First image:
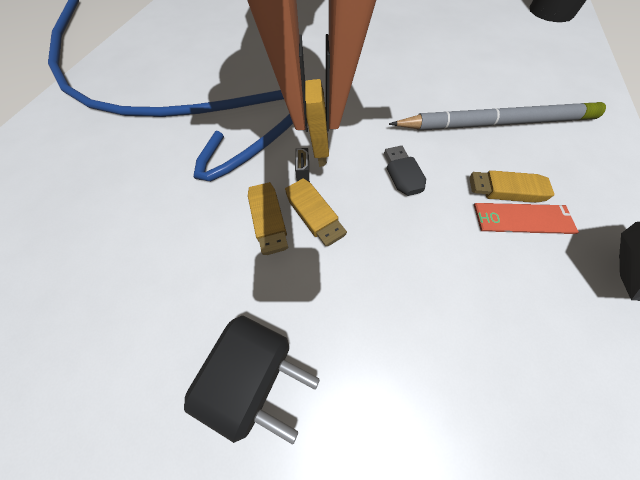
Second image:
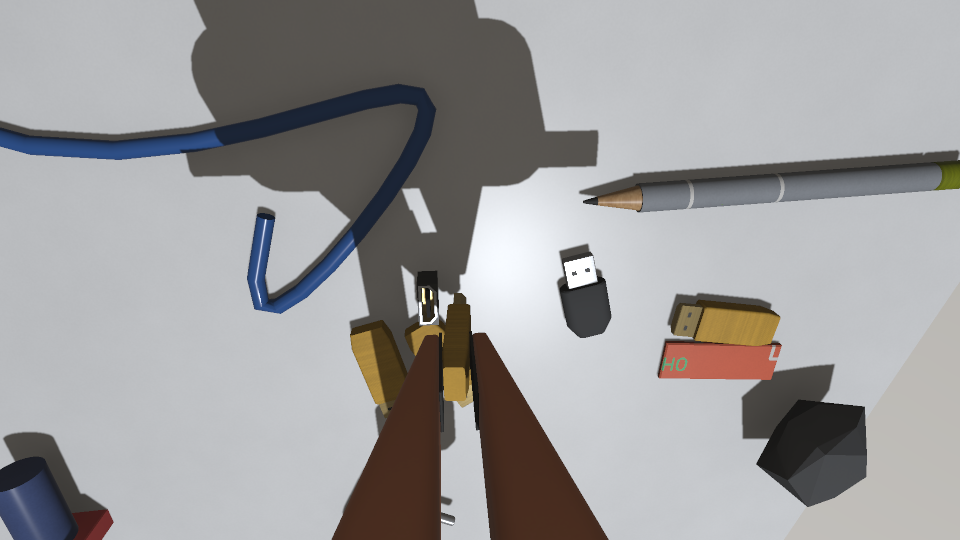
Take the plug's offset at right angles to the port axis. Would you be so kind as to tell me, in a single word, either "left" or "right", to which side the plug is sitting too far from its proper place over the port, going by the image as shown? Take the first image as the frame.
right

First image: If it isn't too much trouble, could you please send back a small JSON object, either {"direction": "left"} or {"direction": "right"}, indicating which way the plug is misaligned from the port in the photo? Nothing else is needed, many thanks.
{"direction": "right"}

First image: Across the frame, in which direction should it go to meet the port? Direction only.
left

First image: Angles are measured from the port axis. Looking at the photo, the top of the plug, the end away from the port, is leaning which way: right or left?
left

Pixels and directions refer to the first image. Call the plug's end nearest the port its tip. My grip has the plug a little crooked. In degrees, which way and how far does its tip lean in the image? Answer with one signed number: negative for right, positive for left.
-5°

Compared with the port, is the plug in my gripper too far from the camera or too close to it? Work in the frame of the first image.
It's too close to the camera.

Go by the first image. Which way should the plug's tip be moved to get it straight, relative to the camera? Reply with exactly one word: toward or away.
toward
